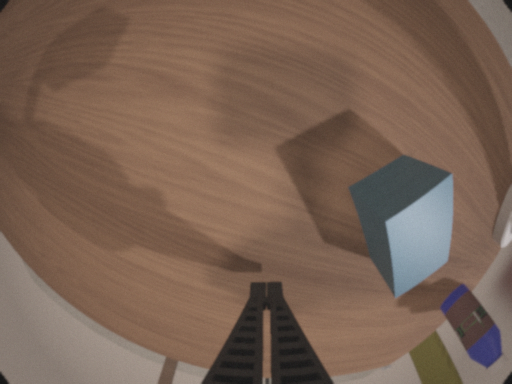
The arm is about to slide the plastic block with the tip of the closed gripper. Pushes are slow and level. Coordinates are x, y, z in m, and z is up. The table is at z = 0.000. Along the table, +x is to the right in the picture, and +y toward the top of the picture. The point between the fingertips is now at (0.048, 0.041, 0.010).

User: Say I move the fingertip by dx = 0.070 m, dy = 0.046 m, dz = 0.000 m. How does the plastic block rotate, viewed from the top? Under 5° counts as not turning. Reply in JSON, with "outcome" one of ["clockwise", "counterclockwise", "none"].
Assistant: {"outcome": "clockwise"}
